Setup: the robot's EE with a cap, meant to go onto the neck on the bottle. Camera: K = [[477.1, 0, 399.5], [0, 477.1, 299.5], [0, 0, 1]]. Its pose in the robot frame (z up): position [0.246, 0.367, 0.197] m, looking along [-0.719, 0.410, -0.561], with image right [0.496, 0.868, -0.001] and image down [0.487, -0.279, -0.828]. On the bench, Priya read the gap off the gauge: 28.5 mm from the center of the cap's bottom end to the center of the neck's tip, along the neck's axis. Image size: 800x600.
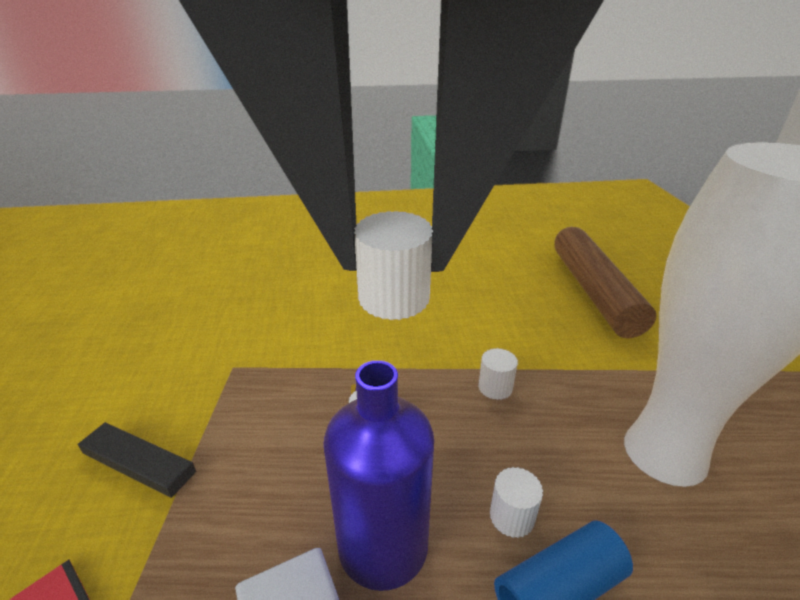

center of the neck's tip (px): [376, 374]
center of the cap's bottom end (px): [394, 296]
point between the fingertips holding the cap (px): [393, 267]
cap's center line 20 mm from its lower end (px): [393, 233]
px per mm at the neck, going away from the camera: 2.2
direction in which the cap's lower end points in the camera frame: [0.00, 0.79, 0.62]
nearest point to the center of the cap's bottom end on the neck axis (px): [373, 297]
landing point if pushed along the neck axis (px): [394, 373]
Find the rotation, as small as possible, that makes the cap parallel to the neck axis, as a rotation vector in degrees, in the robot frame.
[-2, -4, 0]
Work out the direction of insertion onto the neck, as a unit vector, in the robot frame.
[0.00, 0.00, -1.00]
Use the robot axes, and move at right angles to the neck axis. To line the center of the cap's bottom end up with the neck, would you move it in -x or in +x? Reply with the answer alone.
-x
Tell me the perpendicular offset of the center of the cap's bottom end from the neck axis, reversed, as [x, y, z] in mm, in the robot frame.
[-2.4, -5.1, 0.0]
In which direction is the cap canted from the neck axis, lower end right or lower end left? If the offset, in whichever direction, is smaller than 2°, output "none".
none
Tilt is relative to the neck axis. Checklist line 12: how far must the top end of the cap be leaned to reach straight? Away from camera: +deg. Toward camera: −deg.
4°
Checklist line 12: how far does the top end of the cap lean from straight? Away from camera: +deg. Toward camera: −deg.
-4°
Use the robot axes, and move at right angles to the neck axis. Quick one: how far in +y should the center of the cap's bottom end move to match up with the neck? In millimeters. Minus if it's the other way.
-5
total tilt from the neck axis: 4°
